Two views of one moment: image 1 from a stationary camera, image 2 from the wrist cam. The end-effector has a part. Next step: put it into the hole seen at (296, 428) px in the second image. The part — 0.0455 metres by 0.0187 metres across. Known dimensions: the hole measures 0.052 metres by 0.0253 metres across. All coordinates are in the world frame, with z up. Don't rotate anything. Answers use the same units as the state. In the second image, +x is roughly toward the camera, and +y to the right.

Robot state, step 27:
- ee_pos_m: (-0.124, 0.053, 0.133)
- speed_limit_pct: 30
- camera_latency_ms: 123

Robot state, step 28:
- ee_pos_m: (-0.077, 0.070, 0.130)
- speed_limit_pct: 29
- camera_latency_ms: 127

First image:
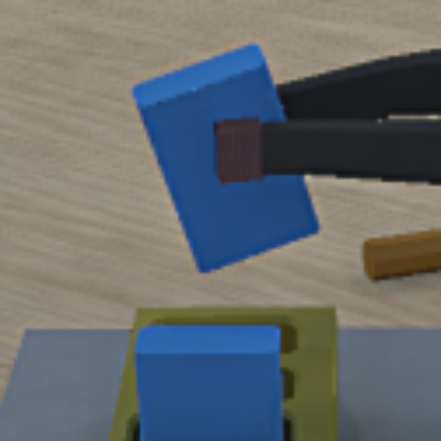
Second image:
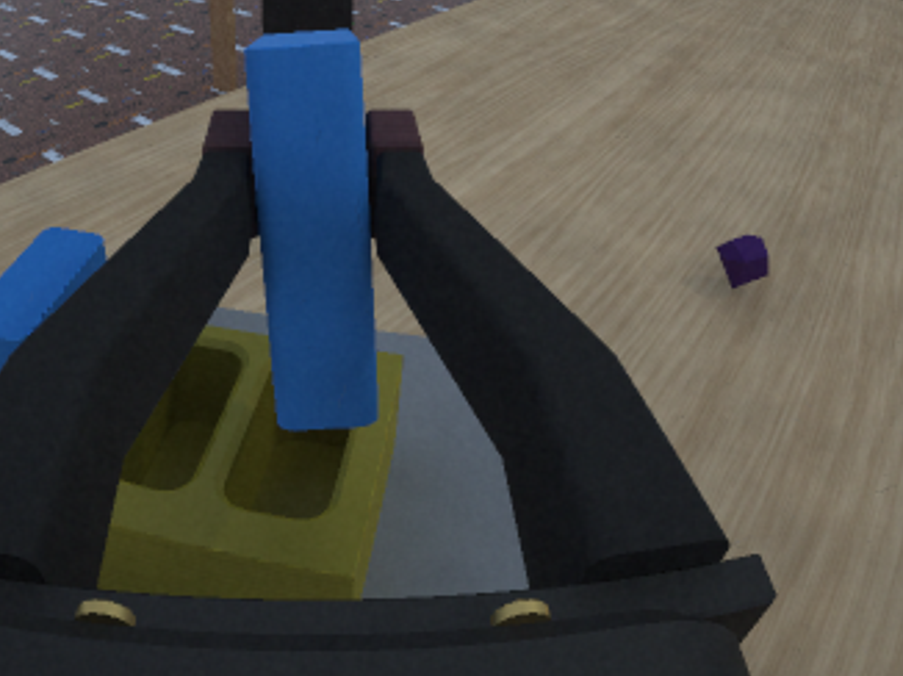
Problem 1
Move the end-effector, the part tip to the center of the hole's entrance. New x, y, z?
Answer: (-0.092, 0.065, 0.098)
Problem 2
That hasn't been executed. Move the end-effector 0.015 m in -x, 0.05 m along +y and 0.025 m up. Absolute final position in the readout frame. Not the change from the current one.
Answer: (-0.092, 0.120, 0.155)
